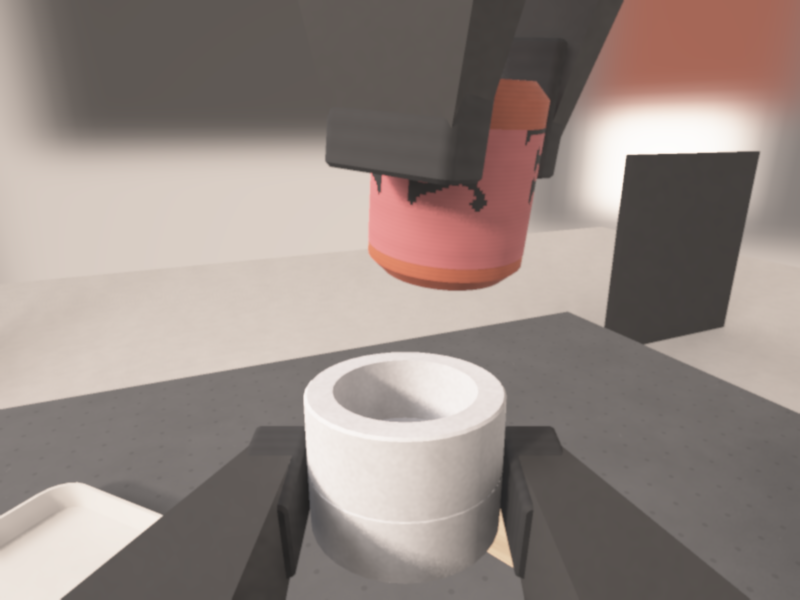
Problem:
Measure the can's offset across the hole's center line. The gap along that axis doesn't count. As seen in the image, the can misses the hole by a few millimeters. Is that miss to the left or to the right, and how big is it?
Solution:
To the right, 5.7 mm
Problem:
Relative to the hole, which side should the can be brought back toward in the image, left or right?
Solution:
Left
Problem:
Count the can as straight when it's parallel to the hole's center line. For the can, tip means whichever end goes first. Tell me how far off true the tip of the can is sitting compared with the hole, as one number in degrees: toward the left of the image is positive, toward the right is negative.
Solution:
4°
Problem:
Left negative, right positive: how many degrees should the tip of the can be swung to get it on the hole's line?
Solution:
4°
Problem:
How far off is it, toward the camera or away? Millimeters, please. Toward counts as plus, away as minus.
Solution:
+4.3 mm
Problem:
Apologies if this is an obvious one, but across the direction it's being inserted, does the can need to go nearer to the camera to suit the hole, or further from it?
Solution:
further
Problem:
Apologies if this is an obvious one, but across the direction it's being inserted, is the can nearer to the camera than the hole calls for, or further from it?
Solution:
nearer
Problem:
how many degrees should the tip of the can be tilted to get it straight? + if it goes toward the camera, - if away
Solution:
+10°
